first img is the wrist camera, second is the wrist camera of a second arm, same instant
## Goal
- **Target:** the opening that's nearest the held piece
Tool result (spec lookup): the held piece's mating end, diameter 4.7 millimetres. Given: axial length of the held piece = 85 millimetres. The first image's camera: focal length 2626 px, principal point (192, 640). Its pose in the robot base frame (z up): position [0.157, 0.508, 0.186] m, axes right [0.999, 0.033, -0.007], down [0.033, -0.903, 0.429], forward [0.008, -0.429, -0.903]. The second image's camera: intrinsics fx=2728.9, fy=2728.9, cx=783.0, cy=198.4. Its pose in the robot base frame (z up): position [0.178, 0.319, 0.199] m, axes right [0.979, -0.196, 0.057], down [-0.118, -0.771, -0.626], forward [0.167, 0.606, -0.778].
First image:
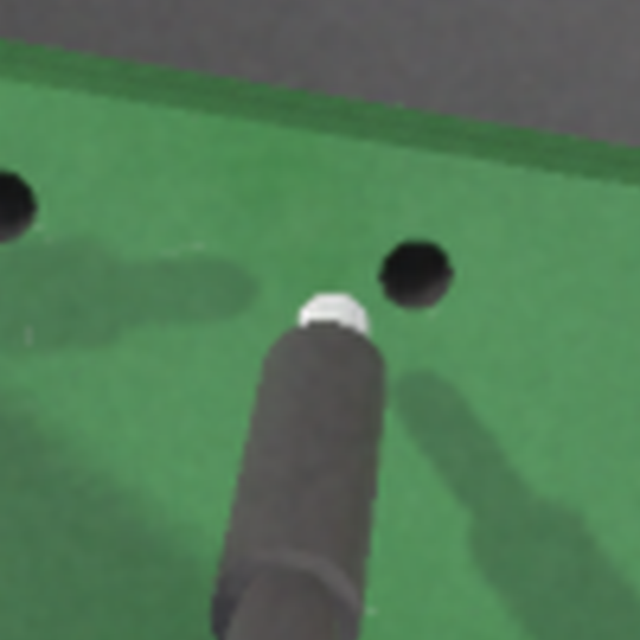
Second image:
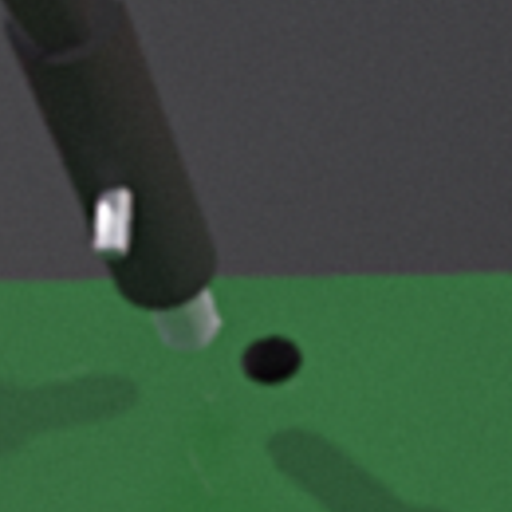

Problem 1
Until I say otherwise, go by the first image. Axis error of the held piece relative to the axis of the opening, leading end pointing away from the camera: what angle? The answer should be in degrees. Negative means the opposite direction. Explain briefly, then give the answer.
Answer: If it were straight, the held piece would be seen about 19° from end-on
It's seen about 22° from end-on
Its rear end leans 22 - 19 = 3° away from the camera, so its leading end points towards the camera
Final answer: -3

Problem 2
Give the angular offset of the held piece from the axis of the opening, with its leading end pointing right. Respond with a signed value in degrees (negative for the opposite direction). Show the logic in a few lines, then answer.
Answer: Leading end at (333, 321)
30 mm back along its center line: (301, 520)
If it were straight, that would be at (356, 491)
The difference has a component of 59.3 px left
At about 17.69 px/mm, that's 59.3 / 17.69 = 3.4 mm
Its rear end leans asin(3.4 / 30) = 7° that way, so its leading end points right
Final answer: 7

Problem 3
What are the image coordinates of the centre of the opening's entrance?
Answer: (415, 275)

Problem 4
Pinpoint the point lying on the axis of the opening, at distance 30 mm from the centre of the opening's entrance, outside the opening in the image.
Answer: (451, 430)

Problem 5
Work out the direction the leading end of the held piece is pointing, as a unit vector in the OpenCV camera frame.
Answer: [0.11, -0.48, 0.87]

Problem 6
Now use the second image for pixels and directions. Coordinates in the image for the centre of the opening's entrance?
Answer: (271, 360)

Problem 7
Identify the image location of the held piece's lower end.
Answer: (191, 332)

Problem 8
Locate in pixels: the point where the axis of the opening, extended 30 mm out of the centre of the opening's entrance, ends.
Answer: (236, 127)

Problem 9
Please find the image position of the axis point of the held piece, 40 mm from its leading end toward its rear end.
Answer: (70, 29)

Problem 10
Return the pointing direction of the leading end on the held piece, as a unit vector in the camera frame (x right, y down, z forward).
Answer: [0.03, 0.56, 0.83]

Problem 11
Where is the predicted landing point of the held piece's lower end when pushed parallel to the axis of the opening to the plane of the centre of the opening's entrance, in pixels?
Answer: (200, 381)

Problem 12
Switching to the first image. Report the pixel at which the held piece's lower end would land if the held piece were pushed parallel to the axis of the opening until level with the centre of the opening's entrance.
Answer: (329, 289)

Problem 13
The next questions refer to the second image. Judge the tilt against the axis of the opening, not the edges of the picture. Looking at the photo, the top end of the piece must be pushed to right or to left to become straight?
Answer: right

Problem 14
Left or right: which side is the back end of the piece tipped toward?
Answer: Left
